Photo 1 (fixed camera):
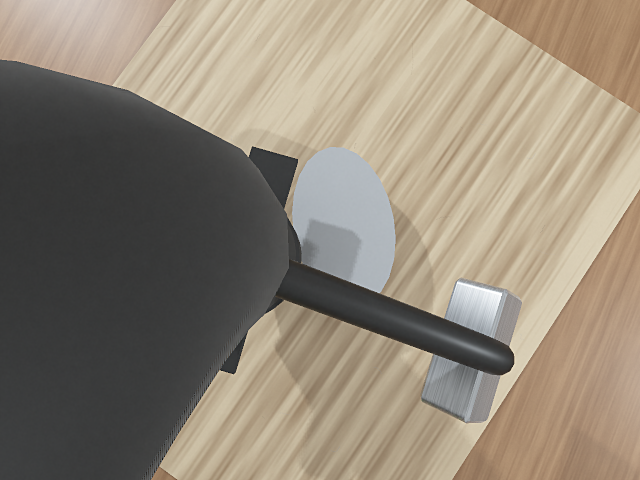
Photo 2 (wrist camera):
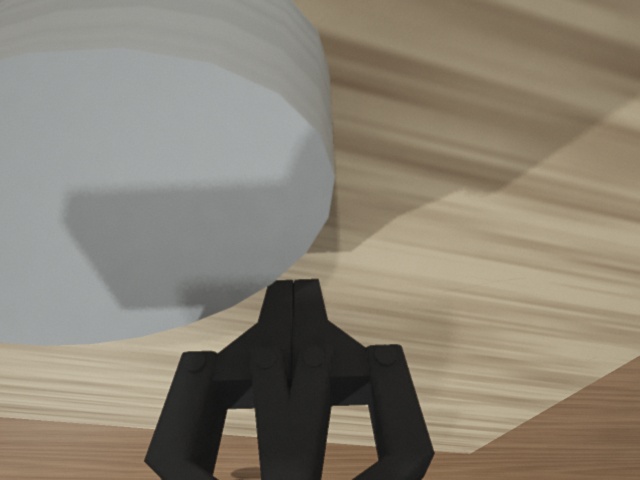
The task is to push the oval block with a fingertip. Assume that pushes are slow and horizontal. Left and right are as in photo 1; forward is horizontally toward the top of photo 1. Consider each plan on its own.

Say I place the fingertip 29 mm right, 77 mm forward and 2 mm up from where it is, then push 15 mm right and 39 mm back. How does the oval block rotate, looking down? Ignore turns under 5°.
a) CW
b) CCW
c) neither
c

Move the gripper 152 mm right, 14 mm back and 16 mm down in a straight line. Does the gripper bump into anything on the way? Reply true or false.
true

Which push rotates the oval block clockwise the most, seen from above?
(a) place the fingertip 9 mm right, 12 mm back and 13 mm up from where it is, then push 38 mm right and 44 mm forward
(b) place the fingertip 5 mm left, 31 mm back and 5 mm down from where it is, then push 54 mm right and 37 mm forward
(a)

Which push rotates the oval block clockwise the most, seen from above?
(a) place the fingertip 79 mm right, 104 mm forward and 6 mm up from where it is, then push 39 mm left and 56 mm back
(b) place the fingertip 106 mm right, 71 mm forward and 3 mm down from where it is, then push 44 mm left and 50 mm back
(b)

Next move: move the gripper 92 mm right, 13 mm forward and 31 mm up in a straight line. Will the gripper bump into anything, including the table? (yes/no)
yes
